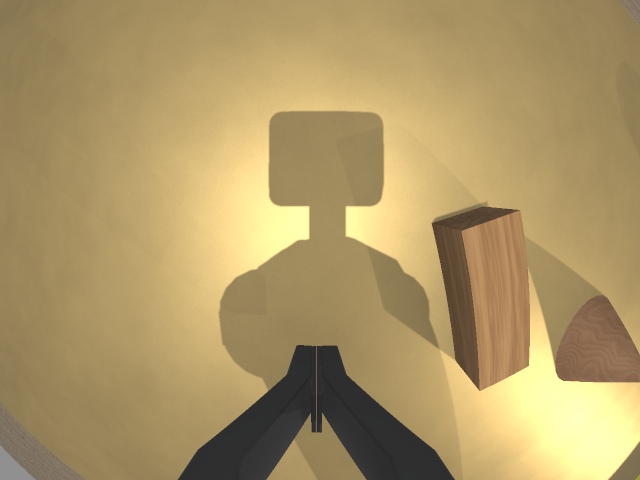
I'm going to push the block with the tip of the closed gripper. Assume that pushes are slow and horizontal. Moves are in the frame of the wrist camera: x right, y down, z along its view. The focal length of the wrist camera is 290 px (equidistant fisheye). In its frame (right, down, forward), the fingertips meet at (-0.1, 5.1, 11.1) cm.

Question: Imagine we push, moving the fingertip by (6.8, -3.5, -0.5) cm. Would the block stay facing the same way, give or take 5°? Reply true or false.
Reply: false
